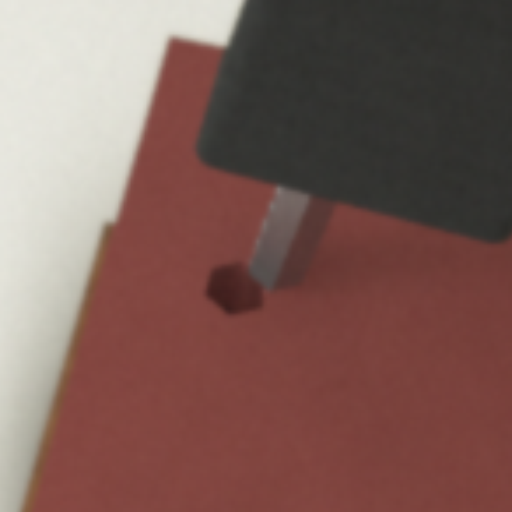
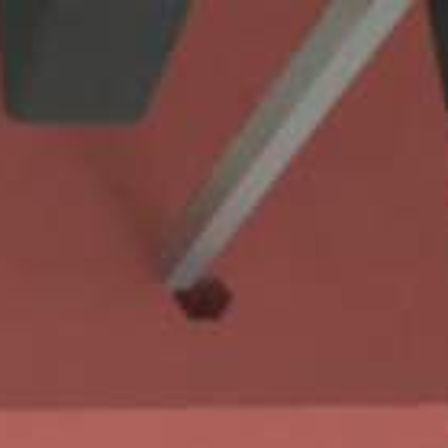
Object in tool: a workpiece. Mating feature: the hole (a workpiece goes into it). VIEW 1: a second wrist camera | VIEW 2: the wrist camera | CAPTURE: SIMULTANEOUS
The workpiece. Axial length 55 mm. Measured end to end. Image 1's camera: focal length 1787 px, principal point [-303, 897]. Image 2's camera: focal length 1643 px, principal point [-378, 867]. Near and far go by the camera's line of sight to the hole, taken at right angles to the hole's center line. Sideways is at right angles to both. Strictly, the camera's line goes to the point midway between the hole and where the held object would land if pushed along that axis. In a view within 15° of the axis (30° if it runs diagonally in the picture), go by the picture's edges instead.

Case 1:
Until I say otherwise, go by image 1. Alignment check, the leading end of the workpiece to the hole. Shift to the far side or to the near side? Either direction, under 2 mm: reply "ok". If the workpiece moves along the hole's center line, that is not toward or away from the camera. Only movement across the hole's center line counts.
Near side
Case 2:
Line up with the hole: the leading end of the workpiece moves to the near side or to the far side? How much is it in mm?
Near side, 2.7 mm
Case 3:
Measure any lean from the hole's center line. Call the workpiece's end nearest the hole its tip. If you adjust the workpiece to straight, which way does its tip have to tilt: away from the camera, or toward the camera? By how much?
Toward the camera, 7 degrees
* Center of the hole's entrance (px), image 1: [236, 288]
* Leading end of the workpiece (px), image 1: [277, 266]
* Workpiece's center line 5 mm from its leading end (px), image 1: [292, 230]
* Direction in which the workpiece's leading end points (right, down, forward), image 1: [0.09, 0.21, 0.97]
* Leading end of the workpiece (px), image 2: [172, 267]
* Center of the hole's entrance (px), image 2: [202, 296]
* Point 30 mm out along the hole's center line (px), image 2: [351, 44]
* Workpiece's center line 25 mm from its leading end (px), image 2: [323, 63]
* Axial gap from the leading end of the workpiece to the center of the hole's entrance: 0.4 mm
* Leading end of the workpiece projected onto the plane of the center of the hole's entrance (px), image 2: [171, 270]
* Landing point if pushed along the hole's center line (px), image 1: [276, 269]
